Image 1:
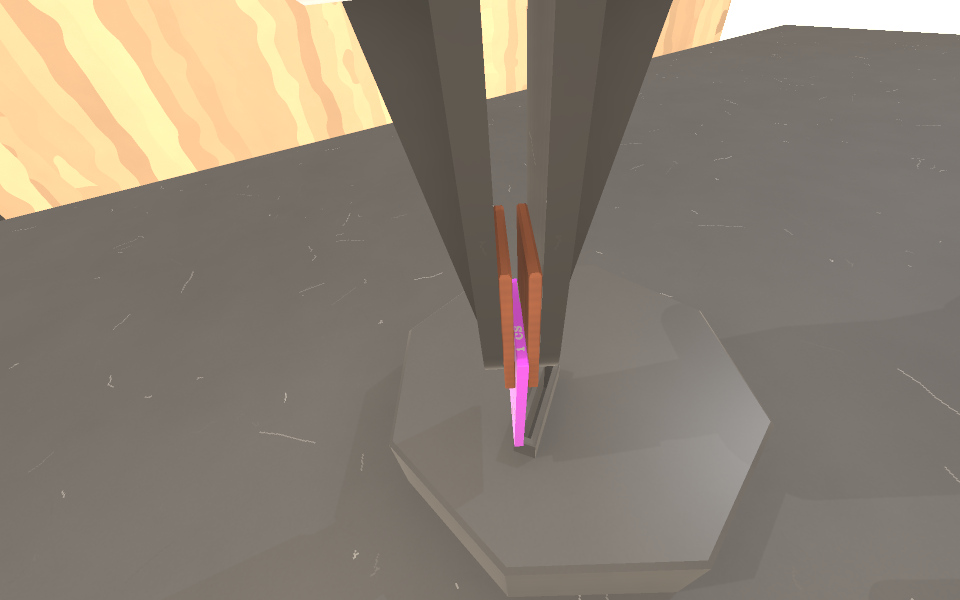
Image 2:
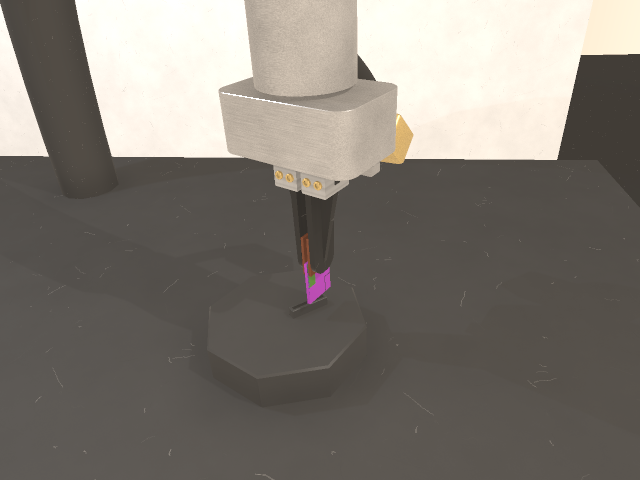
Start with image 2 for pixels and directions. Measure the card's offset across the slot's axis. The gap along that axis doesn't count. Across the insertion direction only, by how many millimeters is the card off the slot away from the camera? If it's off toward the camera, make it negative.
-1 mm

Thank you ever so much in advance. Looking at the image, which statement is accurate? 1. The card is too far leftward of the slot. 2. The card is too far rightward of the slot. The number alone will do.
2

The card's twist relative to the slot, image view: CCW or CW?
CCW

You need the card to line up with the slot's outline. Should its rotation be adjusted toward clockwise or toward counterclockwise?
It should be adjusted toward clockwise.

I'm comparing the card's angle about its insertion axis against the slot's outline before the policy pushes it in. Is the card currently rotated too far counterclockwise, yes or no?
Yes.

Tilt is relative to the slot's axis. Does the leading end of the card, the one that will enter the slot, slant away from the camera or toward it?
toward

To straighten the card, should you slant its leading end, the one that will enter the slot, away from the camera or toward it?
away
